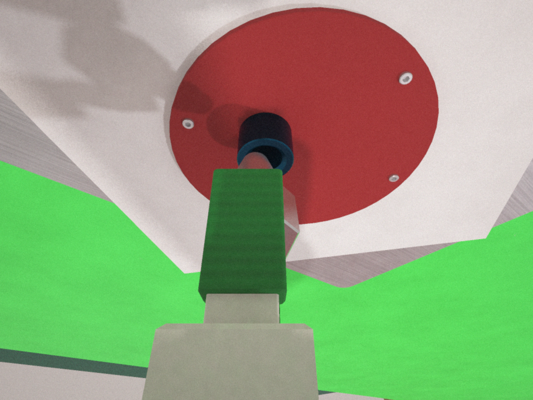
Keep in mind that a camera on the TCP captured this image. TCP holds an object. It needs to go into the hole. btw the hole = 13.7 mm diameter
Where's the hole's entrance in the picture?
(265, 161)
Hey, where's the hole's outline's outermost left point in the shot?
(248, 161)
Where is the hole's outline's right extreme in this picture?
(282, 161)
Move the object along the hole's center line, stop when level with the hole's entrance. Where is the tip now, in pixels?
(255, 145)
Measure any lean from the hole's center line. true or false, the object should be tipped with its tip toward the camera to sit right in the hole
true
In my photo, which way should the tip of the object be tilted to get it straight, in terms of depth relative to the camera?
Toward the camera
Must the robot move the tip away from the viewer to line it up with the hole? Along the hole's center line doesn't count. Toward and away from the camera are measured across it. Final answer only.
Yes
